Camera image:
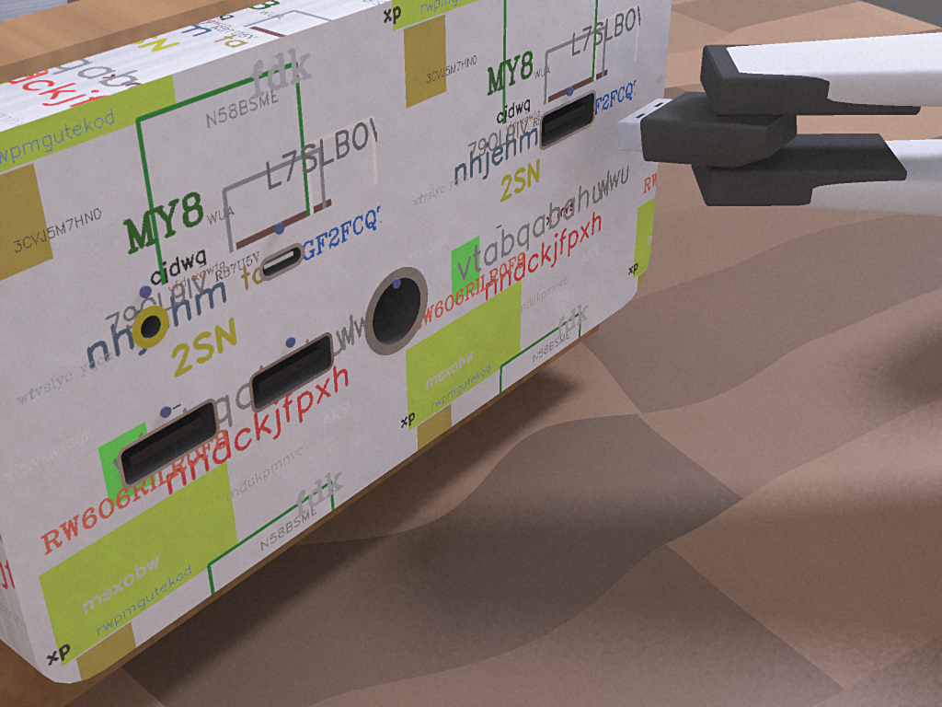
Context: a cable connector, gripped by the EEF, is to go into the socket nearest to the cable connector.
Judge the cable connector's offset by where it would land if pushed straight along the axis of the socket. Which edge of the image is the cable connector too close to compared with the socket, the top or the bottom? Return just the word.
top
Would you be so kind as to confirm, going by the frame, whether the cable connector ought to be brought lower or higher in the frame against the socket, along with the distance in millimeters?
Lower, 3.1 mm
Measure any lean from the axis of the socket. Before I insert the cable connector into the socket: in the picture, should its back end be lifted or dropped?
Dropped
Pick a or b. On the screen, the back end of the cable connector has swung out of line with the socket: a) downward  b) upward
b
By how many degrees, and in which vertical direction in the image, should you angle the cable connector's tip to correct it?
11° up
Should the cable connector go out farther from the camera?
No
